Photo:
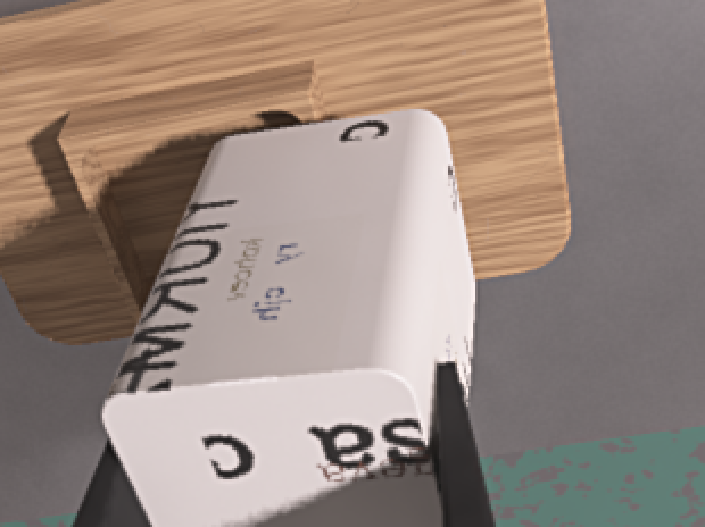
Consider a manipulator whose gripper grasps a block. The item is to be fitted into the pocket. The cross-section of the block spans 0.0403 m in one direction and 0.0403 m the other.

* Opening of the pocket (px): (219, 227)
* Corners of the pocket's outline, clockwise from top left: (71, 148), (300, 104), (354, 300), (149, 333)
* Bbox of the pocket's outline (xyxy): [71, 104, 354, 333]
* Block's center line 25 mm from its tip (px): (327, 312)
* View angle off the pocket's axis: 32.9°
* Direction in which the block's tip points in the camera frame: [0.12, -0.64, 0.75]
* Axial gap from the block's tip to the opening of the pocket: 7 mm
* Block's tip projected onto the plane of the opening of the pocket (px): (348, 205)
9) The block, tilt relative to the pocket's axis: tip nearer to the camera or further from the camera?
Nearer
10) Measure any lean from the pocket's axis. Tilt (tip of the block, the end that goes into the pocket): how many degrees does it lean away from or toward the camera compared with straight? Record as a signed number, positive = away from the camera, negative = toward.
-1.9°
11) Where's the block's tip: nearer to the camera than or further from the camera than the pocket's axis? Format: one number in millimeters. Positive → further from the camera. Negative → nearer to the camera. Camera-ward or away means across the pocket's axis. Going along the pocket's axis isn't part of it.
-9
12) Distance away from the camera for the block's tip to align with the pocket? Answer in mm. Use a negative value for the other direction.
+9
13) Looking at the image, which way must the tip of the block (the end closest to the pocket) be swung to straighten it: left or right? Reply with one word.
left
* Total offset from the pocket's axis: 24 mm
